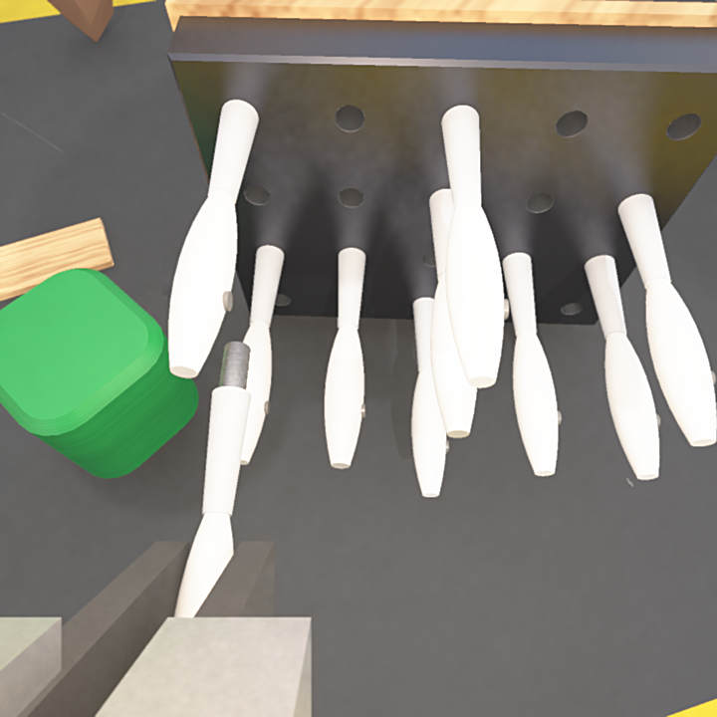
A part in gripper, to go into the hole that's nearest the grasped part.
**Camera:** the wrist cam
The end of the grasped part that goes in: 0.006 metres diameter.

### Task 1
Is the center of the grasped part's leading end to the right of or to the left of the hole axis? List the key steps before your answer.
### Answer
Tip at (237, 347), hole at (257, 195)
Gap along the axis ≈ 47.5 mm
Pushed straight in, it lands at (263, 197)
Its miss has a component of 6.1 px to the right
Scale that way ≈ 3.76 px/mm
Offset = 6.1 / 3.76 = 1.6 mm
=> Right

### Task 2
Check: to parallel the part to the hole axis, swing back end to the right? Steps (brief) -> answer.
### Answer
Tip at (237, 347)
30 mm back along its center line: (222, 475)
If it were straight, that would be at (216, 474)
The difference has a component of 5.5 px to the right
At about 5.03 px/mm, that's 5.5 / 5.03 = 1.1 mm
Its back end leans asin(1.1 / 30) = 2° that way, so its tip points to the left
=> No

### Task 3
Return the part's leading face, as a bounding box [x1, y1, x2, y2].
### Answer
[224, 341, 251, 354]

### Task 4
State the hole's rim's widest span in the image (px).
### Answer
26 px

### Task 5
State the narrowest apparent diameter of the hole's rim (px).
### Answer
18 px

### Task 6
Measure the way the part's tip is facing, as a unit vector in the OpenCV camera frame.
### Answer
[0.00, -0.88, 0.48]
